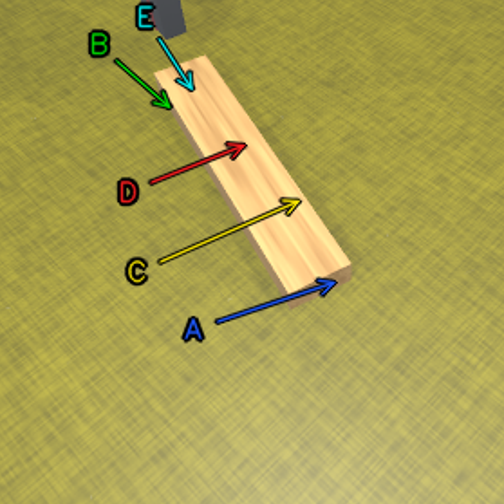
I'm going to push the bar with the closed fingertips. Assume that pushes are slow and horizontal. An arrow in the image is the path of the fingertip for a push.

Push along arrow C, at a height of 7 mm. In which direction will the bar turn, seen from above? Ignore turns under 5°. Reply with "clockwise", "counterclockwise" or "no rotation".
counterclockwise
